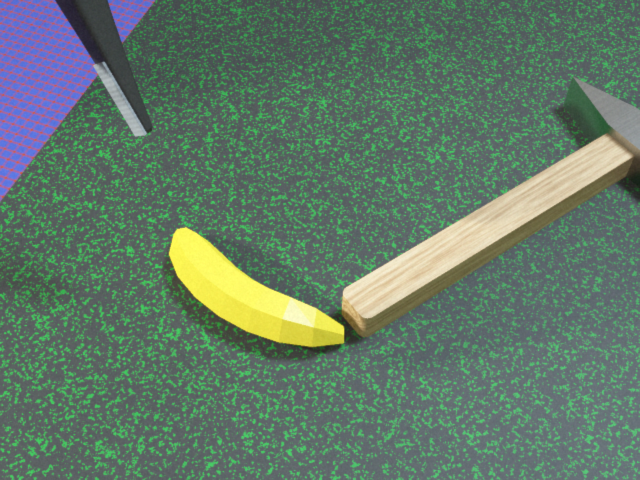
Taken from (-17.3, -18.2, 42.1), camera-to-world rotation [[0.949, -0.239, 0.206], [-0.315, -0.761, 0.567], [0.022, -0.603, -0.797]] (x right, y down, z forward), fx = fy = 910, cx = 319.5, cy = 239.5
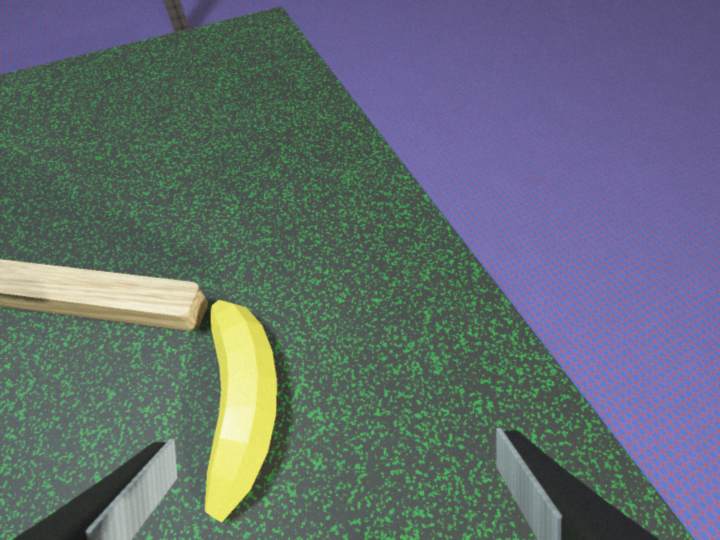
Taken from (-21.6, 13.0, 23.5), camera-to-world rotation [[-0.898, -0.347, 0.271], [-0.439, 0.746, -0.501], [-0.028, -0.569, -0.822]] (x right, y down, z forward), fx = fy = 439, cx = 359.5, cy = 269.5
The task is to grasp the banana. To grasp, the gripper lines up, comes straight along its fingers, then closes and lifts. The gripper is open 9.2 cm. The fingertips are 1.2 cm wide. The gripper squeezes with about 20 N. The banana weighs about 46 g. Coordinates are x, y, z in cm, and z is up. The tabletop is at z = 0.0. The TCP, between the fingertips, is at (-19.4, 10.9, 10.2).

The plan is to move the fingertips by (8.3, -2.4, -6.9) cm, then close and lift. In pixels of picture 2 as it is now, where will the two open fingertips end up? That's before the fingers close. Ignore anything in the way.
(127, 364) and (312, 357)

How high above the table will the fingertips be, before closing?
3.3 cm

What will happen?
The fingers miss it, and close on air.

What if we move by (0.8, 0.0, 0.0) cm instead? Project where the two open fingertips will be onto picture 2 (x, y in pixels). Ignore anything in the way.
(155, 446) and (470, 435)

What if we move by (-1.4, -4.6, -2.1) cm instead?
(308, 368) and (557, 360)

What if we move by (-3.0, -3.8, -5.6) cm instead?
(340, 433) and (561, 425)

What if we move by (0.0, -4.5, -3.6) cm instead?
(281, 370) and (507, 362)

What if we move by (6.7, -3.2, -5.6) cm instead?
(152, 353) and (348, 346)

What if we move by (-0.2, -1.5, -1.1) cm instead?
(223, 425) and (508, 416)

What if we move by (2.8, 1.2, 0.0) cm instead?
(73, 454) and (389, 444)
